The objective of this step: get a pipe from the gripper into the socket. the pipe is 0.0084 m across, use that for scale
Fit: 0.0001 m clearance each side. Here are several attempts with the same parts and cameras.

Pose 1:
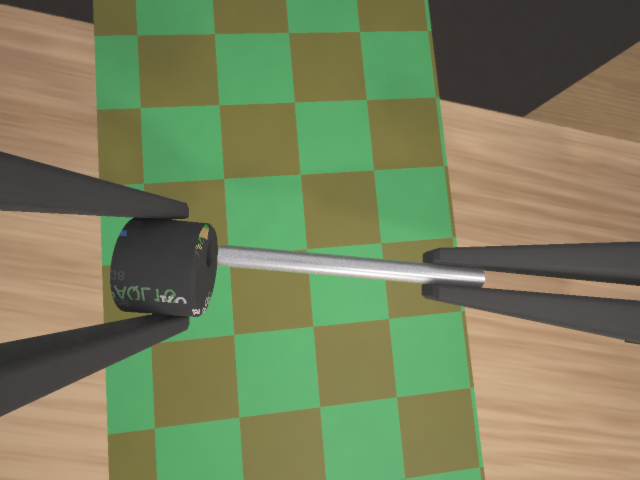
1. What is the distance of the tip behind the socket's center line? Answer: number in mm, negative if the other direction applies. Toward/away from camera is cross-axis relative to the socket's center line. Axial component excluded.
0.0
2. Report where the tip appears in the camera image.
(220, 255)

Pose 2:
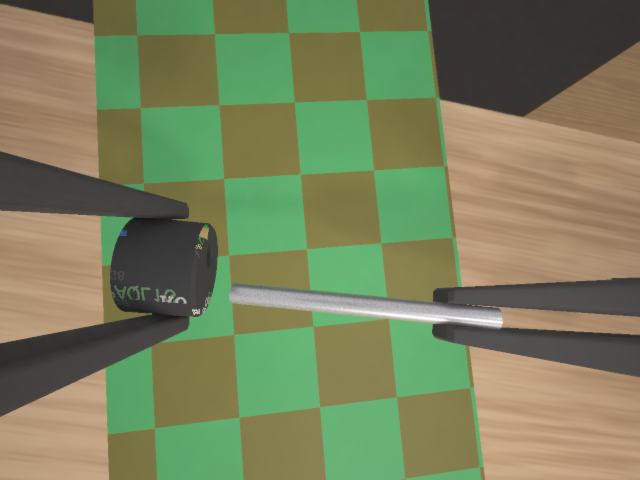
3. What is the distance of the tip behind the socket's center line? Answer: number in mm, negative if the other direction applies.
8.8
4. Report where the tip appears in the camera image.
(233, 292)

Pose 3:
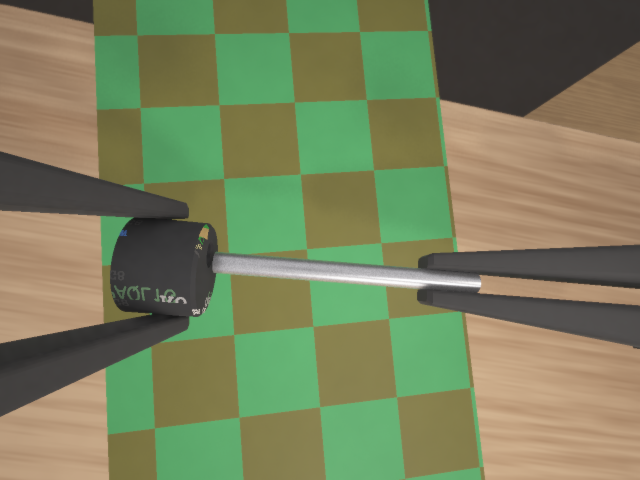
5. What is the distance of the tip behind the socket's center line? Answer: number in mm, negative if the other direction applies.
3.4
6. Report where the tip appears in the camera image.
(215, 262)

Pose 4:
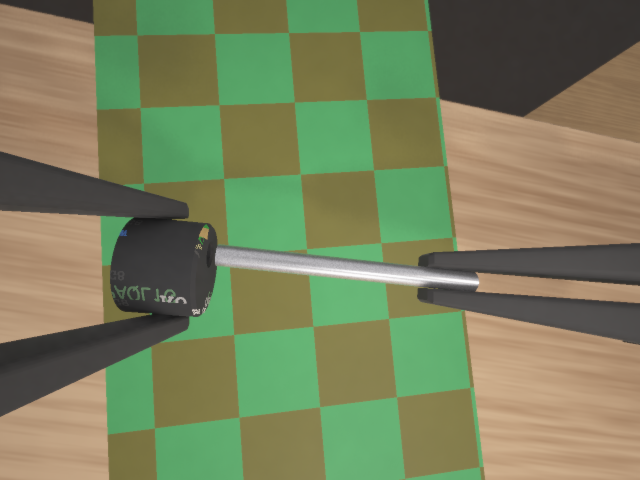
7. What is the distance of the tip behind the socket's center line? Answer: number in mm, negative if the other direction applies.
0.0
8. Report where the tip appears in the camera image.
(217, 254)

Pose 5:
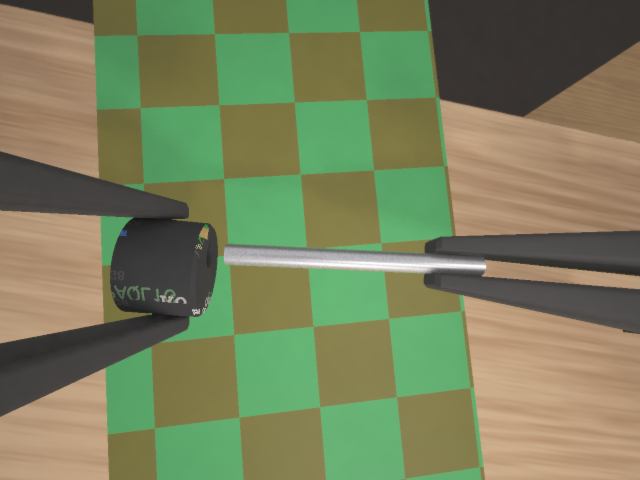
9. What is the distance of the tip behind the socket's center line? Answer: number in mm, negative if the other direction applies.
2.2
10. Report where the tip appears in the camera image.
(225, 254)
